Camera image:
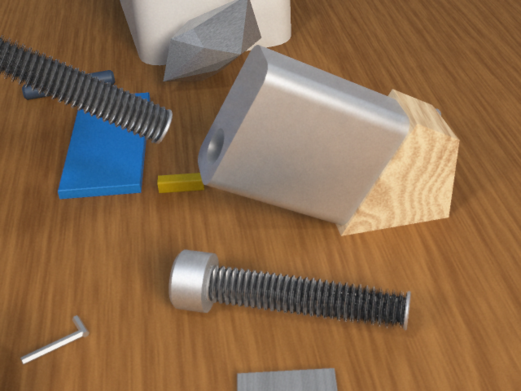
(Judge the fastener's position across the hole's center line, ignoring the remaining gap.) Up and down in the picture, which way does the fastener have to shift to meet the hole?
Down

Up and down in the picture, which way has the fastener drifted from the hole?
Up

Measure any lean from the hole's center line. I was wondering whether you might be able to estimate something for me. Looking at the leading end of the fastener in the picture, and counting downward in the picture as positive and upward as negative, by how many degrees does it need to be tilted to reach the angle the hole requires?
-6°

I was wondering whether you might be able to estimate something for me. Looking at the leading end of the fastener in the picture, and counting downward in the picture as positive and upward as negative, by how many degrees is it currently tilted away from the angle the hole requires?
+6°

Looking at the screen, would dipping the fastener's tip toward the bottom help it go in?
No

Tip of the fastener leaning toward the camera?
Yes
